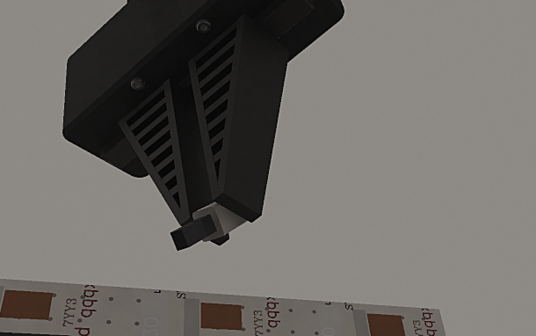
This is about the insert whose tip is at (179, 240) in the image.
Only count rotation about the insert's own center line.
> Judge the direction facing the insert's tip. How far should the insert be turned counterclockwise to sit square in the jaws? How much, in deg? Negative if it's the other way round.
16
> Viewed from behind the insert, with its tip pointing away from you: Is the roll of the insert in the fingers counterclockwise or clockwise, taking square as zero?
Counterclockwise
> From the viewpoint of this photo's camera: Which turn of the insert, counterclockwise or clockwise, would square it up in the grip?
Counterclockwise
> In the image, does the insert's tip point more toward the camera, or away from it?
Toward
